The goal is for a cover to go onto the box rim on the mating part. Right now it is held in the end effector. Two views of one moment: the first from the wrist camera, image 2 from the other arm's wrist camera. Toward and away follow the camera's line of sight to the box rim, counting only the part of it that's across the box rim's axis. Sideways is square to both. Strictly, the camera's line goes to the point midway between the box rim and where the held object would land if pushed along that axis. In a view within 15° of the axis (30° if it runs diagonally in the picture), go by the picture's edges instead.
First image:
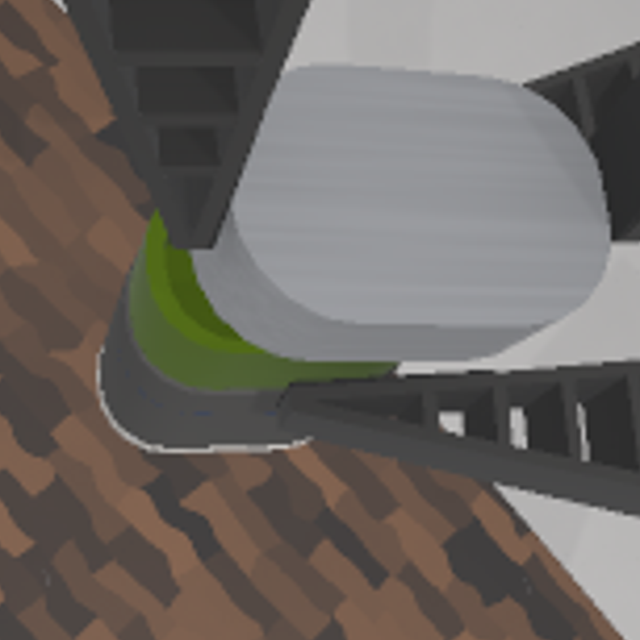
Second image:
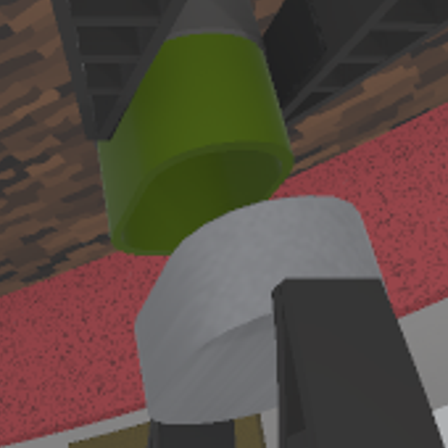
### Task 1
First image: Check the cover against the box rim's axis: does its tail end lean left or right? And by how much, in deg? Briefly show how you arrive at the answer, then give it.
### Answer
Leading end at [376, 240]
10 mm back along its center line: [410, 211]
If it were straight, that would be at [400, 210]
The difference has a component of 10.1 px right
At about 8.11 px/mm, that's 10.1 / 8.11 = 1.2 mm
Its tail end leans asin(1.2 / 10) = 7° that way, so its leading end points left
Answer: right, 7 degrees
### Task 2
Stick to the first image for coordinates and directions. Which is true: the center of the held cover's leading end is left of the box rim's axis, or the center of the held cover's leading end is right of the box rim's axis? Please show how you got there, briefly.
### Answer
Leading end at [376, 240], box rim at [307, 257]
Gap along the axis ≈ 15.4 mm
Pushed straight on, it lands at [343, 280]
Its miss has a component of 33.9 px right
Scale that way ≈ 7.18 px/mm
Offset = 33.9 / 7.18 = 4.7 mm
Answer: right
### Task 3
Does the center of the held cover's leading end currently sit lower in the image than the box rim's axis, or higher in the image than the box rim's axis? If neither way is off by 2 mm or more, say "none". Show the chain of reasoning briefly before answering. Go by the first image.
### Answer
Leading end at [376, 240], box rim at [307, 257]
Gap along the axis ≈ 15.4 mm
Pushed straight on, it lands at [343, 280]
Its miss has a component of 23.0 px down in the image
Scale that way ≈ 7.11 px/mm
Offset = 23.0 / 7.11 = 3.2 mm
Answer: lower
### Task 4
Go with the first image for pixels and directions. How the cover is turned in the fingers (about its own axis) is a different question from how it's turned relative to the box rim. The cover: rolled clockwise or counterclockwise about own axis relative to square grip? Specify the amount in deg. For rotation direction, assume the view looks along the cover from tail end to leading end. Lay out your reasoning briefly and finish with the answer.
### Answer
Across its leading end, its midline runs from [361, 126] to [389, 362]
Square in the fingers, that would run from [361, 126] to [389, 362]
So it's rolled about 0°
Answer: 0 degrees
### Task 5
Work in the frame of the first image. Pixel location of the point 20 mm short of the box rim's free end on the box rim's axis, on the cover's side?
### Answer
[346, 201]
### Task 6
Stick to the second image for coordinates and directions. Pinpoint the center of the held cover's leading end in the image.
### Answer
[242, 280]
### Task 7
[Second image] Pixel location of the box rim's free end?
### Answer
[198, 206]
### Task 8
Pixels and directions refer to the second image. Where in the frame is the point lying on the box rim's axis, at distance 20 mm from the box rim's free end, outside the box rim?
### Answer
[218, 318]
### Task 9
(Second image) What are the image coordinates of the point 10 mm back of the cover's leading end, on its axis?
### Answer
[256, 337]
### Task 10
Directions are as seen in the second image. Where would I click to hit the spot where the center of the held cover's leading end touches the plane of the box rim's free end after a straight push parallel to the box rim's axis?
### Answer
[224, 193]
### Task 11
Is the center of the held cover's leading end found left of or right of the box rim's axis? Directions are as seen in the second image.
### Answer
right
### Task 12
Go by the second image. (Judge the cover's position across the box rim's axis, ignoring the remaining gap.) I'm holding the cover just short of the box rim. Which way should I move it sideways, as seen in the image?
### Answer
Left.
